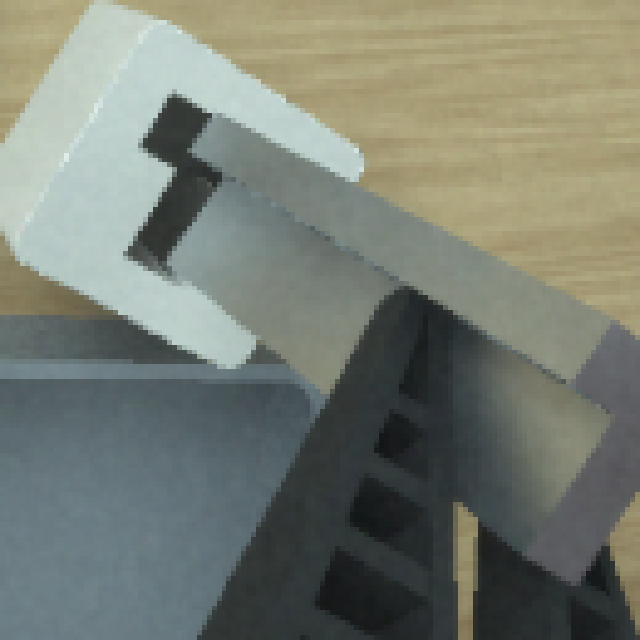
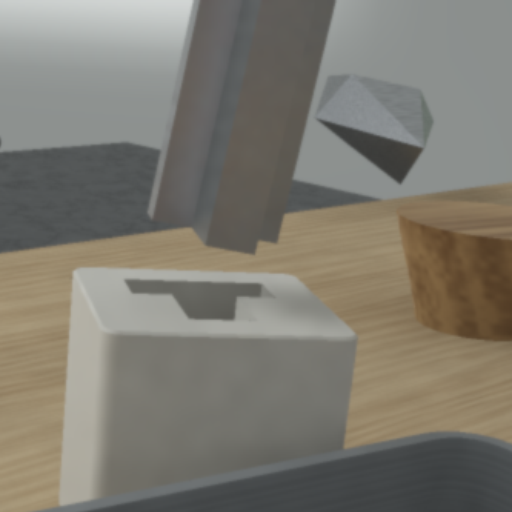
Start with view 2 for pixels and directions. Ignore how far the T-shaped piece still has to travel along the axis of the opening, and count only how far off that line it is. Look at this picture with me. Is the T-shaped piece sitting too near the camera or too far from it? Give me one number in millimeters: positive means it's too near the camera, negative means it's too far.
-1.5 mm
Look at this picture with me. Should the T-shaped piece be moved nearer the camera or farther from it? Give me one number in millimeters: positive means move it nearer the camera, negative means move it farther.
+1.5 mm
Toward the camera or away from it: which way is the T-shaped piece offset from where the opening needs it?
Away
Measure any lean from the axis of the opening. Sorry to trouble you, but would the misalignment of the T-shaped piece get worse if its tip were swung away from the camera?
No
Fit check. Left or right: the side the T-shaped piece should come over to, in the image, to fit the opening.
Left
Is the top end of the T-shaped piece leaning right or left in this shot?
Right.
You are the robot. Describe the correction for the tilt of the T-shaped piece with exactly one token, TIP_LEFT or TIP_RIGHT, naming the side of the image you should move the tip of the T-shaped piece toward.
TIP_RIGHT
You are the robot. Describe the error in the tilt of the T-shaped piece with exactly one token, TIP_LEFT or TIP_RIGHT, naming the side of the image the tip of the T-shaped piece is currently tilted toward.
TIP_LEFT
